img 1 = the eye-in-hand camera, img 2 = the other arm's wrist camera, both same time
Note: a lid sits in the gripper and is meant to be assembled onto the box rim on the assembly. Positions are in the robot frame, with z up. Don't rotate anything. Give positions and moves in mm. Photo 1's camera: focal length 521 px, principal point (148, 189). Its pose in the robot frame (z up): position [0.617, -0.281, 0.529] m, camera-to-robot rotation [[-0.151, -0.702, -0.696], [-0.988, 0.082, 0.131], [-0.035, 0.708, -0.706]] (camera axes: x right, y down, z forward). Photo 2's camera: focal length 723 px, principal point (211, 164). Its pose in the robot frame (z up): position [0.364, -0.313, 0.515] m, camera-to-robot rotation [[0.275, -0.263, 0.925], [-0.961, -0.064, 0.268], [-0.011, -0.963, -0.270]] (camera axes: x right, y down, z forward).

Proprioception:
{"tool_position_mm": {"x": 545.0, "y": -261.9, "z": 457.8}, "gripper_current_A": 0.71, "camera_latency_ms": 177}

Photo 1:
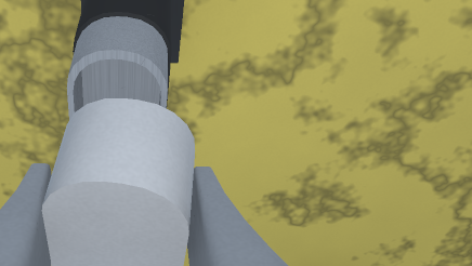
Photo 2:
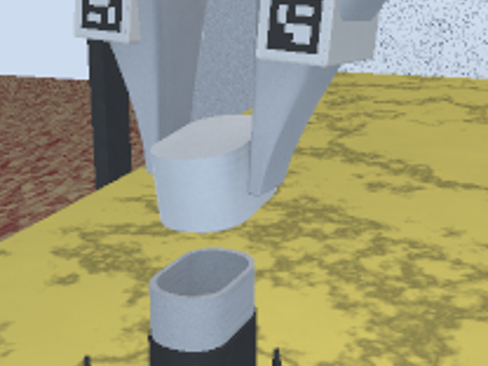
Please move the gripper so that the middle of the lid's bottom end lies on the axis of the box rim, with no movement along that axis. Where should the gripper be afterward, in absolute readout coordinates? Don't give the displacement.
{"x": 543.4, "y": -257.3, "z": 457.8}

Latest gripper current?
0.71 A
